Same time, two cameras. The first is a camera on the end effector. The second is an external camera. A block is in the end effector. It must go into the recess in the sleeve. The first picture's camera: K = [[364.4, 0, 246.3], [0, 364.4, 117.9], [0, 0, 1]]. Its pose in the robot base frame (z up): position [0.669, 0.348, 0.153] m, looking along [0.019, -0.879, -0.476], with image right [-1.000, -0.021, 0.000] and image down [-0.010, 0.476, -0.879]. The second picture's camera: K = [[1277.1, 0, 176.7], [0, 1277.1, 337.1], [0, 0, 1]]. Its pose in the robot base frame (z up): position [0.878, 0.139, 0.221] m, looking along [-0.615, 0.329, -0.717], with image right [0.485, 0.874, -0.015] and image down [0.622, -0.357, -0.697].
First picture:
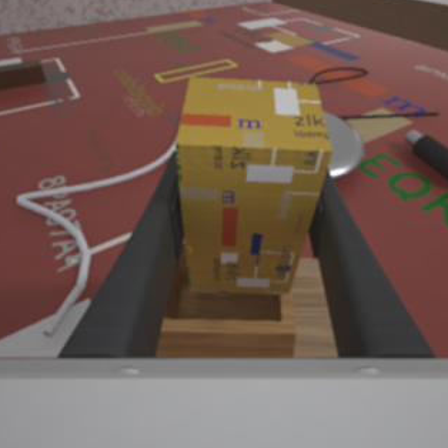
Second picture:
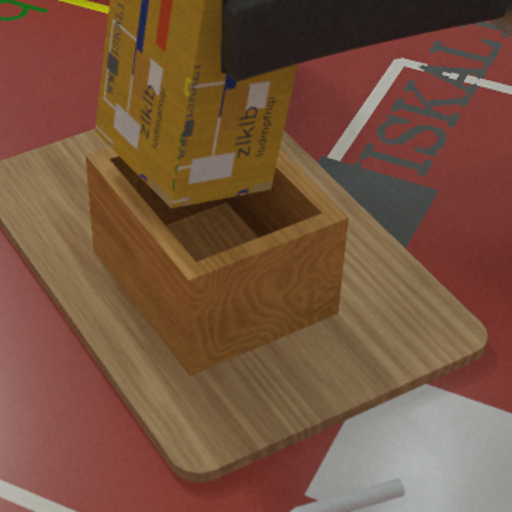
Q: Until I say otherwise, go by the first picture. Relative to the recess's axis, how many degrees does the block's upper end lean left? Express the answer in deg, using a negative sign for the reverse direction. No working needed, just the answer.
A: -2.6
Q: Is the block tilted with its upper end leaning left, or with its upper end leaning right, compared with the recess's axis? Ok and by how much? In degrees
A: Right, 2.6°
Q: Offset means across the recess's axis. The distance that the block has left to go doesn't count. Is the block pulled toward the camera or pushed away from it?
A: pushed
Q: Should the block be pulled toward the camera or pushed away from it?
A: pulled
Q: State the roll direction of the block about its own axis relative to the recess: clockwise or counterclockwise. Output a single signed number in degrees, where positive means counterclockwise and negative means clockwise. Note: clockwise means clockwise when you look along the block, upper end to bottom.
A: 1.2
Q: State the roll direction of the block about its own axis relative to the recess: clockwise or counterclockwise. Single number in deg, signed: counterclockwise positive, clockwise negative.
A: 1.2
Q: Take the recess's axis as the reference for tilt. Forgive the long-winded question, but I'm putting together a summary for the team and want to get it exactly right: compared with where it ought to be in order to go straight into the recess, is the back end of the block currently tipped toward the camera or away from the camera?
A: Toward
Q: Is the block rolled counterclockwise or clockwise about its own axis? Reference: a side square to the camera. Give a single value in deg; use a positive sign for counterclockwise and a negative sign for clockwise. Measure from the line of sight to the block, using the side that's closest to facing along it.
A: 3.8
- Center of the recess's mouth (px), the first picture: (224, 278)
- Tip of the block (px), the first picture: (240, 258)
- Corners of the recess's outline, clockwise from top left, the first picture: (177, 244), (277, 245), (282, 321), (159, 319)
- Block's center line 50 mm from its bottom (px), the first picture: (248, 172)
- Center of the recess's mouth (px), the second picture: (213, 185)
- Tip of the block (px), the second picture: (181, 160)
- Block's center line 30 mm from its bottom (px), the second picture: (201, 38)
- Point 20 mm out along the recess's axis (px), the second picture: (213, 114)
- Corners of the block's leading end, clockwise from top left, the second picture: (94, 132), (190, 117), (270, 189), (171, 208)
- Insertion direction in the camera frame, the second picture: [0.01, 0.70, 0.72]
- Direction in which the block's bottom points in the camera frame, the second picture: [-0.14, 0.79, 0.59]
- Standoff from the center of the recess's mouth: 5.2 mm
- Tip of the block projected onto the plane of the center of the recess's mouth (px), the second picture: (181, 178)
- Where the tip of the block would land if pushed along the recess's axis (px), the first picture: (240, 267)
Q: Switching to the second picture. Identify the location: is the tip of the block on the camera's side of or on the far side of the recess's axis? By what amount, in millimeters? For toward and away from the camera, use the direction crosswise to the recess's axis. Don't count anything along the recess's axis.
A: Far side, 2.7 mm
